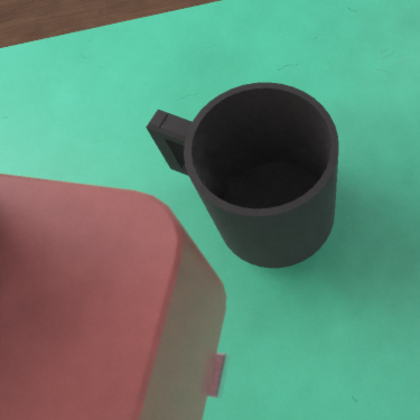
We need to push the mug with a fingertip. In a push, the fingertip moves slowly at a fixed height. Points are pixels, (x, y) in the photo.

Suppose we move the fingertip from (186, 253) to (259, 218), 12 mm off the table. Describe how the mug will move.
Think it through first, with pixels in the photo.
In the photo, it goes mostly right.
The center of mass is at (260, 183). Projected to the push's height, it's at (264, 199).
The push's line passes below the center of mass.
Pushing right, below the center of mass, turns it counterclockwise.
Answer: It slides, and turns counterclockwise by about 15° (seen from above).
